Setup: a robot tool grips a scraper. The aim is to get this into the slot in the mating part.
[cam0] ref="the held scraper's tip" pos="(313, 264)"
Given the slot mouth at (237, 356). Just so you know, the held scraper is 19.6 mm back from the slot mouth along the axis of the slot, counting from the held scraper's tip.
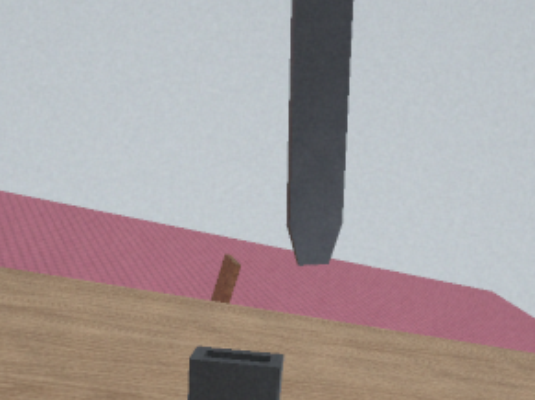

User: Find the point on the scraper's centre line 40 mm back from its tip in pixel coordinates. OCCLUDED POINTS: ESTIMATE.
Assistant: (320, 44)
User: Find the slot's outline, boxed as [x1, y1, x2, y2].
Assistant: [203, 350, 271, 362]
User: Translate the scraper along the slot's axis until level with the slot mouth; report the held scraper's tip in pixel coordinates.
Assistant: (304, 356)
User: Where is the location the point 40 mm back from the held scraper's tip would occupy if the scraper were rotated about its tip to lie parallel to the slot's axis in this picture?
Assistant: (334, 44)
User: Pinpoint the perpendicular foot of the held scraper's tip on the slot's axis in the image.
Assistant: (243, 262)
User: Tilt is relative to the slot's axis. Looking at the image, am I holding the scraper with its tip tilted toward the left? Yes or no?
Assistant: No
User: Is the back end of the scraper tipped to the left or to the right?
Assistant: left
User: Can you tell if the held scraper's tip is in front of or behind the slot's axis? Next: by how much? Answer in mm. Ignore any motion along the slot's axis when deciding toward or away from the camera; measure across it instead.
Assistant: behind, 3.3 mm
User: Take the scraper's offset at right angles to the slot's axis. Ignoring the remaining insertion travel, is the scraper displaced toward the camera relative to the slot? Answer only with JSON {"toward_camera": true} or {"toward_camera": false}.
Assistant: {"toward_camera": false}
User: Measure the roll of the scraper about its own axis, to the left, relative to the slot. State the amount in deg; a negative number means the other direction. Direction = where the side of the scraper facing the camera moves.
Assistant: -25
